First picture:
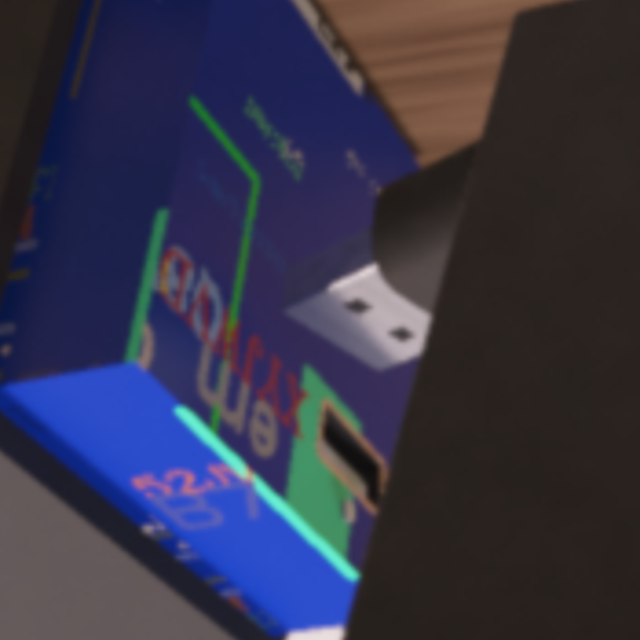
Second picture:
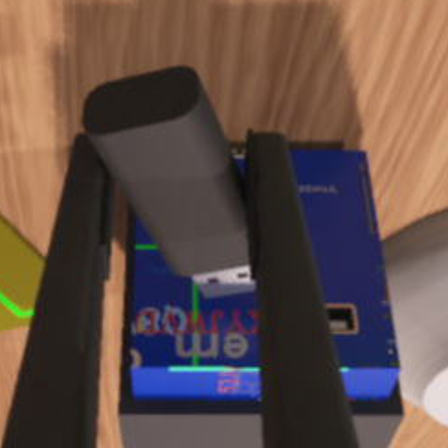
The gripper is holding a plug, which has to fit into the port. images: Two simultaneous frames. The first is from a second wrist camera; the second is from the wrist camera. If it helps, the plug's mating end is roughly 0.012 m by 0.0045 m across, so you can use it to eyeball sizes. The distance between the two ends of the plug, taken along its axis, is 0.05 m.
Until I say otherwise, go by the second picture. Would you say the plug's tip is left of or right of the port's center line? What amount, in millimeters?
left, 15.9 mm

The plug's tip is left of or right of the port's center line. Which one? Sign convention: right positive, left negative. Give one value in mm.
-15.9

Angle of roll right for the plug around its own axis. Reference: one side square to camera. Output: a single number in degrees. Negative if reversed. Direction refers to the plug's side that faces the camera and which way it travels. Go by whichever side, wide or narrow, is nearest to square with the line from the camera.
-22

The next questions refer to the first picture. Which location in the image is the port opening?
(352, 459)

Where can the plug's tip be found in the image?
(332, 320)

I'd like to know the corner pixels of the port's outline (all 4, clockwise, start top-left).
(325, 403), (382, 466), (378, 512), (318, 450)

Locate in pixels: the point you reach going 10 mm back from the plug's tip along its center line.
(421, 279)

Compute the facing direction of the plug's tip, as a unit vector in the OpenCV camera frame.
[-0.81, 0.37, 0.46]

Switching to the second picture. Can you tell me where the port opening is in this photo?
(319, 318)

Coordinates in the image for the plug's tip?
(236, 283)

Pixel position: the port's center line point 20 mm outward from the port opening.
(335, 260)

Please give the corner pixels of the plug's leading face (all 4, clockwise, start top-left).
(204, 277), (267, 266), (269, 288), (204, 299)

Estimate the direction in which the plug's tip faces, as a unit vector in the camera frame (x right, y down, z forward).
[0.31, 0.59, 0.75]

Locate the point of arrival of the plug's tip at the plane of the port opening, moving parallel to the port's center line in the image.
(234, 296)

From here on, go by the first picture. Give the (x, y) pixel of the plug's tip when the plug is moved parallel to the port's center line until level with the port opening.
(280, 329)

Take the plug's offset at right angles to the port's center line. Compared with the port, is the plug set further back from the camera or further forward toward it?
Further forward

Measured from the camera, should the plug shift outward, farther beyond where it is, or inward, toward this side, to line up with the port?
Outward
